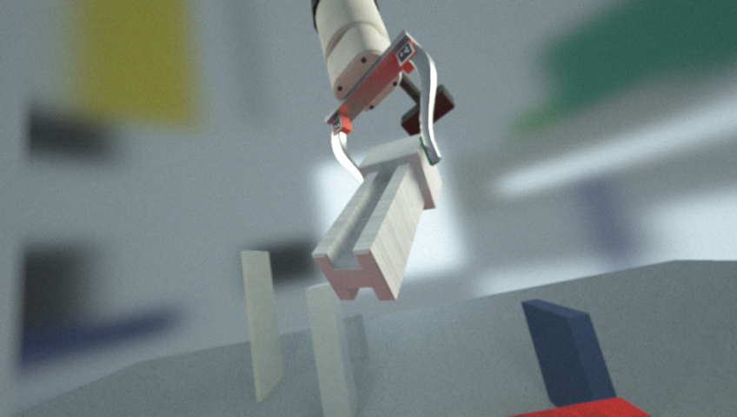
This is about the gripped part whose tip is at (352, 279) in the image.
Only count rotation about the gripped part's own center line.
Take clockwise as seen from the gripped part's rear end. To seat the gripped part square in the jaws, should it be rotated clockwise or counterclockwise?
Clockwise
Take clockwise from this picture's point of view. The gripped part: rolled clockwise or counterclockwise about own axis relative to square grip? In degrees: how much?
Clockwise, 22 deg
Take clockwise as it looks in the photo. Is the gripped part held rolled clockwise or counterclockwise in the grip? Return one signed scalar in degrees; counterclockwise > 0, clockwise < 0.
-22
